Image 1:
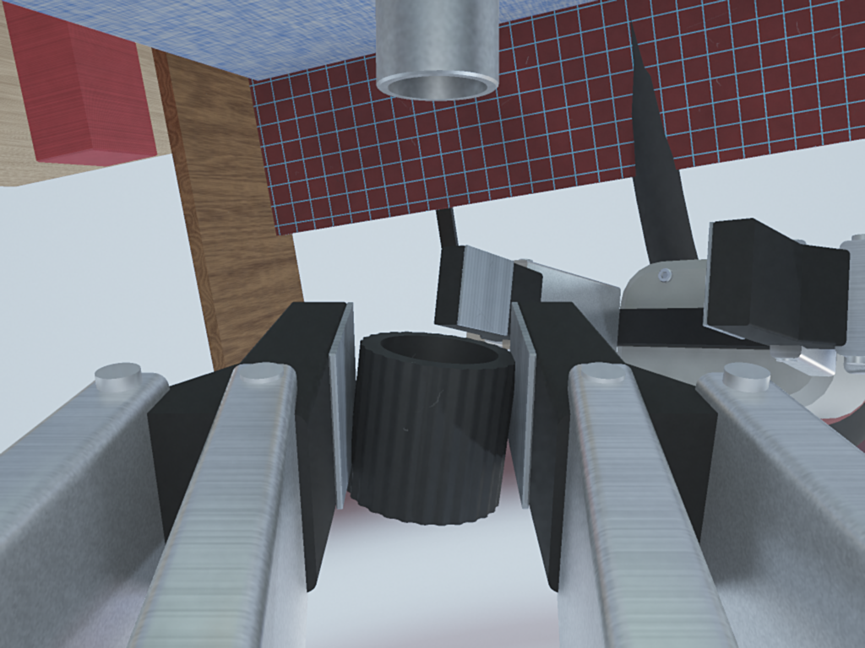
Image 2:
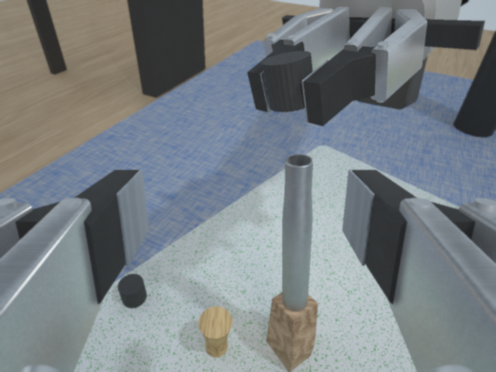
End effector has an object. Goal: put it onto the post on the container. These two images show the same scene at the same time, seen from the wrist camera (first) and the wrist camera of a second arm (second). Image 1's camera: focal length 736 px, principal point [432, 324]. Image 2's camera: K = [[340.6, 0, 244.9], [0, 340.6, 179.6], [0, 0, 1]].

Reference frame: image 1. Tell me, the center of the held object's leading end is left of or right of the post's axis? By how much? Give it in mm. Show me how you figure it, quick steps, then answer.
Leading end at [439, 348], post at [437, 88]
Gap along the axis ≈ 35.9 mm
Pushed straight on, it lands at [438, 100]
Its miss has a component of 1.2 px right
Scale that way ≈ 7.22 px/mm
Offset = 1.2 / 7.22 = 0.2 mm
Final answer: 0.2 mm right
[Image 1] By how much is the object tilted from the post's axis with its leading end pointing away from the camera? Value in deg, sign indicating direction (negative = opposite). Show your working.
Leading end at [439, 348]
20 mm back along its center line: [424, 475]
If it were straight, that would be at [439, 480]
The difference has a component of 3.6 px away from the camera
At about 1.95 px/mm, that's 3.6 / 1.95 = 1.8 mm
Its tail end leans asin(1.8 / 20) = 5° that way, so its leading end points towards the camera
Final answer: -5
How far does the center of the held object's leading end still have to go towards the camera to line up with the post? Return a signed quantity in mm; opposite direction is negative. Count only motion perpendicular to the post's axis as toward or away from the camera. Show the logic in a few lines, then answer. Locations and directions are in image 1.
Image 1: leading end at [439, 348], post at [437, 88]
Image 2: leading end at [292, 103], post at [299, 160]
Let g be the gap along the axis, d the offset away from image 1's camera, and s the offset to the right in image 1
s ≈ 0.2 mm
In image 1 it looks 36.8 mm out along the axis: 0.98 g + 0.22 d = 36.8
In image 2 it looks 28.6 mm out along the axis: 0.88 g - 0.39 d - 0.26 s = 28.6
Solving: g = 35.9 mm, d = 7.5 mm
Final answer: 7.5
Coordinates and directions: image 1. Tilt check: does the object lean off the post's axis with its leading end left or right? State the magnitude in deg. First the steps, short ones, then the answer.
Leading end at [439, 348]
20 mm back along its center line: [424, 475]
If it were straight, that would be at [439, 480]
The difference has a component of 15.1 px left
At about 6.59 px/mm, that's 15.1 / 6.59 = 2.3 mm
Its tail end leans asin(2.3 / 20) = 7° that way, so its leading end points right
Final answer: 7° right
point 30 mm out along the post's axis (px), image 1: [438, 312]
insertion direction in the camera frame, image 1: [0.00, -1.00, -0.09]
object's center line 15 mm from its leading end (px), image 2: [288, 73]
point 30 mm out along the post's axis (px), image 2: [300, 110]
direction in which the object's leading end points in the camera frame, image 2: [0.20, 0.84, 0.50]
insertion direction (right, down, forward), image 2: [0.06, 0.85, 0.52]
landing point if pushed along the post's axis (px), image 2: [291, 165]
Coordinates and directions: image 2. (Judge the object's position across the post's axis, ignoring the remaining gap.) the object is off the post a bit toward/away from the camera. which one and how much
toward, 6.6 mm
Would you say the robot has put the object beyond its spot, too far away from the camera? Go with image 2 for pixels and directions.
No
